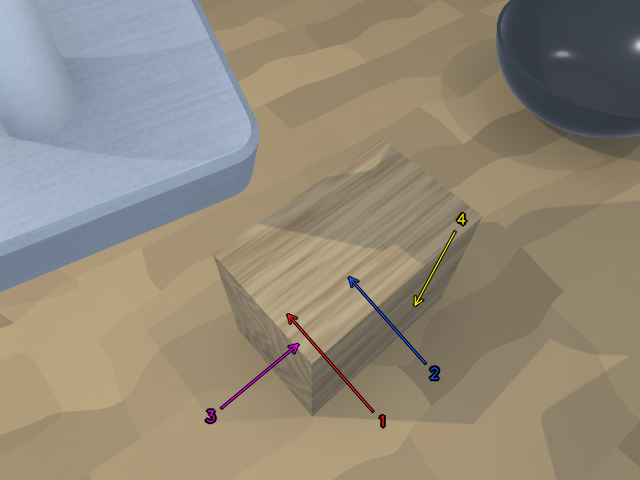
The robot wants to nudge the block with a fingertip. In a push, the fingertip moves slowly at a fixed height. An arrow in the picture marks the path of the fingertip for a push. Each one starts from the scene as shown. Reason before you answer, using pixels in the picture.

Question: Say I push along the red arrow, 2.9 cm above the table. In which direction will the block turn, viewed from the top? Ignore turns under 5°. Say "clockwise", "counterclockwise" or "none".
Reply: Center of mass: [346, 279]
Path: [372, 411] to [288, 314]
Looking along the push, its line passes 3.2 cm left of the center of mass.
Pushing on the left turns it clockwise.
Answer: clockwise

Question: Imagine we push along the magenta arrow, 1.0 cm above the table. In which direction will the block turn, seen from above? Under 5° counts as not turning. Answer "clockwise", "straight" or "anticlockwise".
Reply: Center of mass: [346, 279]
Path: [221, 408] to [297, 344]
The line of the push goes through the center of mass.
That leaves almost no lever to turn it.
Answer: straight
